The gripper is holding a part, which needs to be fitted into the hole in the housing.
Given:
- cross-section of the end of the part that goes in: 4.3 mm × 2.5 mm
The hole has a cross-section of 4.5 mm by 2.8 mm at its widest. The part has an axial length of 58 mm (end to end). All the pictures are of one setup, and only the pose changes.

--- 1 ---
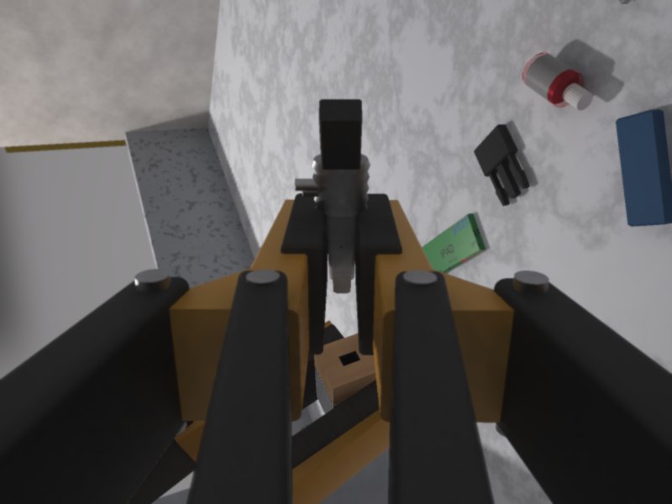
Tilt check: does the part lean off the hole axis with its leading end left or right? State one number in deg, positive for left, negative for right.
0
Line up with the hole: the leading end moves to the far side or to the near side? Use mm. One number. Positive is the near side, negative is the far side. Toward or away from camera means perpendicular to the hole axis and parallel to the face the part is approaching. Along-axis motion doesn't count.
6
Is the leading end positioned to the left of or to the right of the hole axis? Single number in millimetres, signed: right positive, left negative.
-2
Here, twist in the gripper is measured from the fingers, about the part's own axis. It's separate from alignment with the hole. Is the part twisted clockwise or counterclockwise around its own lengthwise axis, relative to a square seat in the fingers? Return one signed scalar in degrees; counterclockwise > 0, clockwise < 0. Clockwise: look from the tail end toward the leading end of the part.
0
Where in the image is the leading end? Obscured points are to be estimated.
[342, 290]
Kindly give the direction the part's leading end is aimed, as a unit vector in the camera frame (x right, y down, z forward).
[0.01, 0.56, 0.83]
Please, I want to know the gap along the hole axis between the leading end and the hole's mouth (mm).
20 mm

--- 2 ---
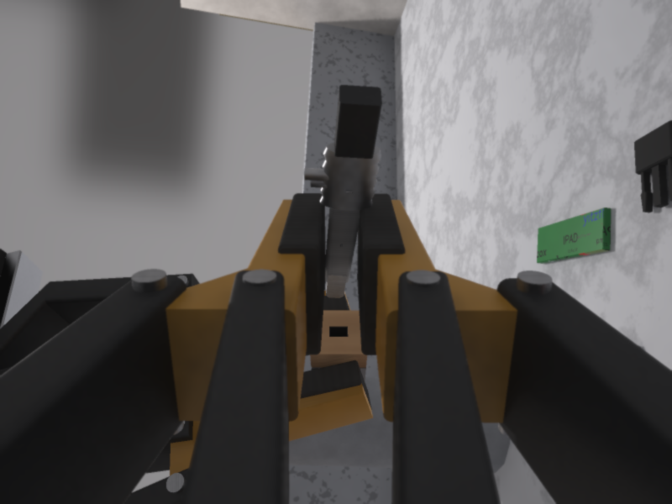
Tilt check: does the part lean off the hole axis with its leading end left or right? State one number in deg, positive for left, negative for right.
5
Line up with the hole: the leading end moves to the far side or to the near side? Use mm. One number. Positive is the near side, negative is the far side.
0
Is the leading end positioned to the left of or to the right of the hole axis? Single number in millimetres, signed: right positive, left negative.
-1
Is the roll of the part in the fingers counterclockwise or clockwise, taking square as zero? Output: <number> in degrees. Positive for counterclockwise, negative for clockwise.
0
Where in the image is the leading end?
[334, 295]
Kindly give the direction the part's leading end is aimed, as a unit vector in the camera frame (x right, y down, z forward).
[-0.08, 0.63, 0.78]
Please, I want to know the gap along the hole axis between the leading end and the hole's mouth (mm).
17 mm

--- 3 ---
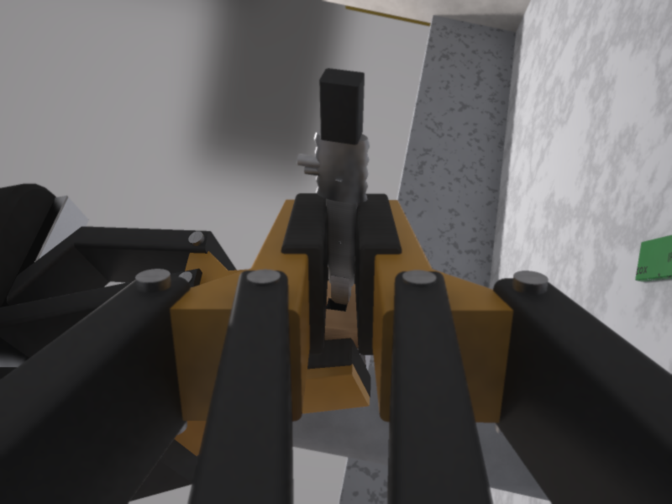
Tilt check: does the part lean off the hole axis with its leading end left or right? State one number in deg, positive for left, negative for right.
6
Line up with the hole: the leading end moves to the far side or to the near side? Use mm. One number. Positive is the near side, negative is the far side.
0
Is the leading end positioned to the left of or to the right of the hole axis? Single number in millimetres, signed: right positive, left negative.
1
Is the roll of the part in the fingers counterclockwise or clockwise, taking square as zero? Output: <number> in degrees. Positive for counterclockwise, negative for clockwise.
-14
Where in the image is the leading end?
[341, 301]
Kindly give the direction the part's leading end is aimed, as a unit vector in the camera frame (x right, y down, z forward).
[0.00, 0.71, 0.70]
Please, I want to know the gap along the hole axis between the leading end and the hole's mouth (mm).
1 mm

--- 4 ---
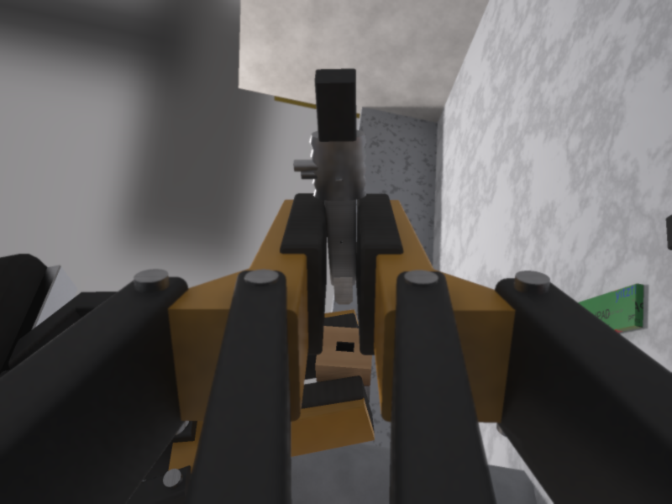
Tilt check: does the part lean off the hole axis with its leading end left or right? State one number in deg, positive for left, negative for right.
-1
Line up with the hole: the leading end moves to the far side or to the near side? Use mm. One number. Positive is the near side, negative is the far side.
-4
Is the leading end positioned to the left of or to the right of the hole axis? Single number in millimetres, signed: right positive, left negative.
0
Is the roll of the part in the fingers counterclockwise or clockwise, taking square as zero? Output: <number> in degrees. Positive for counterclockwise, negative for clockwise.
-1
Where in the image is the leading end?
[344, 301]
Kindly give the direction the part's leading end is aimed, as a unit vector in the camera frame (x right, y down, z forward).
[0.03, 0.72, 0.69]
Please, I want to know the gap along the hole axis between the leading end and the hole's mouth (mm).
24 mm
